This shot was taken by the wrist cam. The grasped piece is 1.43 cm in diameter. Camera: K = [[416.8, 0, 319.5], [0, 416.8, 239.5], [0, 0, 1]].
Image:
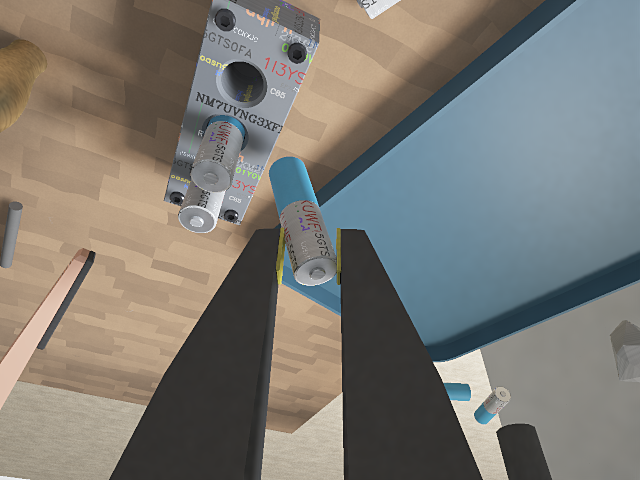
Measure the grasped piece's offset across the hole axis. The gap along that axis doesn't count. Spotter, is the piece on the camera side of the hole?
No
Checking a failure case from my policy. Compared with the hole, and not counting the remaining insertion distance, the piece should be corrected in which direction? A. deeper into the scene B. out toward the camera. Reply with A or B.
B
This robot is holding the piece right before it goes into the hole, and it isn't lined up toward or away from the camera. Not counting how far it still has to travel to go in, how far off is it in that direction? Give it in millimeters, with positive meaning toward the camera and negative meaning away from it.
-24 mm
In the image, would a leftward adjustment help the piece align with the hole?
Yes
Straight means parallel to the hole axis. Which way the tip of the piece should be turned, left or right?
It should be turned to the right.
